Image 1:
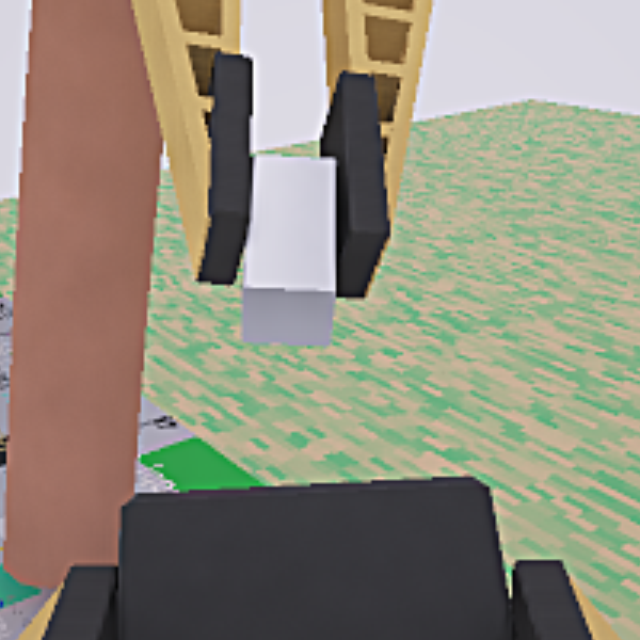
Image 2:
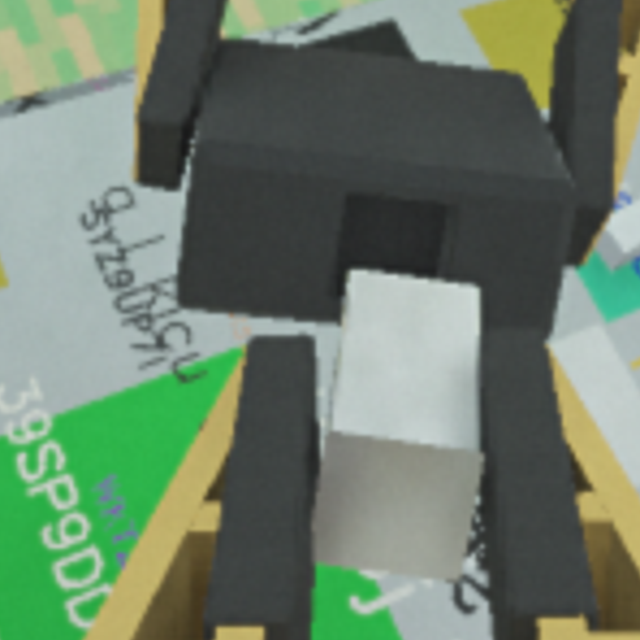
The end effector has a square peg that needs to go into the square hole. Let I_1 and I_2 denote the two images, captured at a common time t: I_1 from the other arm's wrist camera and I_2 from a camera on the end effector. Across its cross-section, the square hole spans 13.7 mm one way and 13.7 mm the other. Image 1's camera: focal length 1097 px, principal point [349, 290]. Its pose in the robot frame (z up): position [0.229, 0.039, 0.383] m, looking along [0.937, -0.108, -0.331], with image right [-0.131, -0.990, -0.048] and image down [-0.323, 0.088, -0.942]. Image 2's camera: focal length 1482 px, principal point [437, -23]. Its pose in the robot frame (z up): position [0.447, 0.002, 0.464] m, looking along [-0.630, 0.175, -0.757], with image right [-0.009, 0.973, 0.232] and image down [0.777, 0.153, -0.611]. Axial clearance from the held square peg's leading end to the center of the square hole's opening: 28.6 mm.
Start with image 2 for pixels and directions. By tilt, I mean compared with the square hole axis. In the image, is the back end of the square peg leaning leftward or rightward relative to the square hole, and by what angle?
Leftward, 6.5°
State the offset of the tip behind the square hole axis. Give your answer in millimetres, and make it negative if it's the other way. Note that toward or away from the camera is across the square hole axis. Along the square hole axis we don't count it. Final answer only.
-4
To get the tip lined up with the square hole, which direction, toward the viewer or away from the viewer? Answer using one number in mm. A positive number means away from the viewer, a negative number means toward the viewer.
+4
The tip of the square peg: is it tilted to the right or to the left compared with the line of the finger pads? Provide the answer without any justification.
Right
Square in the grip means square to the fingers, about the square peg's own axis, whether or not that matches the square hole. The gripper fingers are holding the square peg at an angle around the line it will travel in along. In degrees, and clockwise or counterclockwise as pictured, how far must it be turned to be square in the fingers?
9.0 degrees, counterclockwise
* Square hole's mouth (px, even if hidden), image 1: [290, 512]
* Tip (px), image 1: [287, 317]
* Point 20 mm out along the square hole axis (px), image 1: [281, 383]
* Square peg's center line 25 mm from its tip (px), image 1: [292, 194]
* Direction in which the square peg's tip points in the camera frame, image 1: [0.00, 0.78, -0.63]
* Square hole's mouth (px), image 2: [394, 253]
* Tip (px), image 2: [405, 335]
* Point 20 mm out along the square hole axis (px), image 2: [405, 332]
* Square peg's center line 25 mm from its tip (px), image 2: [395, 493]
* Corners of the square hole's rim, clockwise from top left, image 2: [346, 195], [458, 207], [440, 310], [330, 299]
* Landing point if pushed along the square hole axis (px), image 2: [389, 221]
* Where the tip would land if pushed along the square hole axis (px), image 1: [300, 499]
